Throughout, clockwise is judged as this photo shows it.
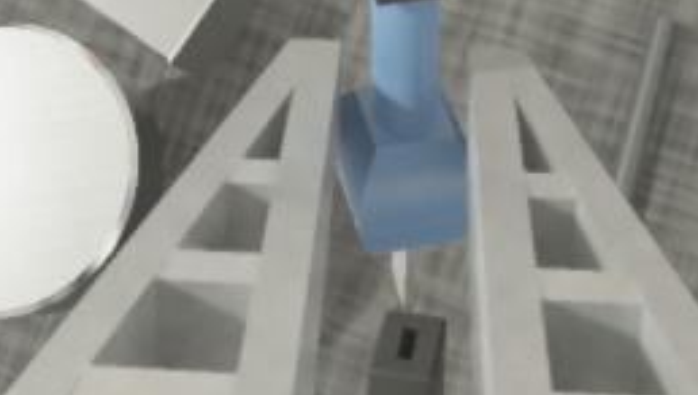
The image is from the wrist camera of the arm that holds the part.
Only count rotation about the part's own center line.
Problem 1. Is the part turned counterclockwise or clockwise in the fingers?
Counterclockwise
